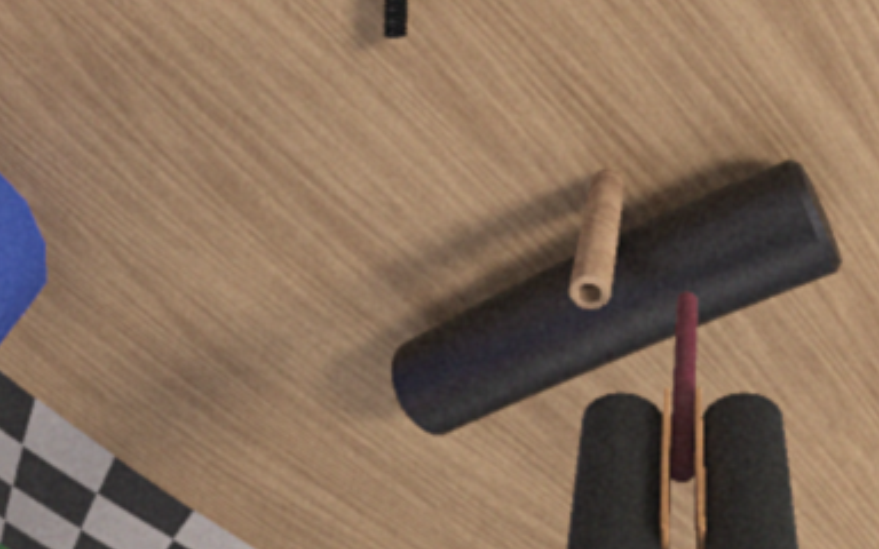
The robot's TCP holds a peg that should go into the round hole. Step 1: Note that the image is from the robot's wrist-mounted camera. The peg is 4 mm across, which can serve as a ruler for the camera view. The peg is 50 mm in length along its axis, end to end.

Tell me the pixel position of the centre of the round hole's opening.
[589, 293]

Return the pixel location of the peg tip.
[687, 299]

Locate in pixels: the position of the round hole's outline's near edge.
[589, 283]

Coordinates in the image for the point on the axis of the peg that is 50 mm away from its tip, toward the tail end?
[681, 472]

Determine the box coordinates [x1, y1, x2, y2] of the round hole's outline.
[577, 283, 601, 303]

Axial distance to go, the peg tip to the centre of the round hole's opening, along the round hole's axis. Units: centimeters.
0.84 cm

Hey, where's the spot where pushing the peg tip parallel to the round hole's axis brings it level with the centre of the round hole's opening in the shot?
[686, 276]

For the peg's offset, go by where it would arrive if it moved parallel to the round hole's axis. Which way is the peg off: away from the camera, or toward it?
toward

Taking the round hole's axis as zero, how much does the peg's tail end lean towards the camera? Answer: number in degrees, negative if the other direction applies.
5

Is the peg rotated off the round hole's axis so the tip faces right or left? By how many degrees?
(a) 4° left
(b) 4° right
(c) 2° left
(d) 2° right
d

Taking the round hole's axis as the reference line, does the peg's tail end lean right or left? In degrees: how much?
left, 2°

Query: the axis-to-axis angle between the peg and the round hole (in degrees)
5°
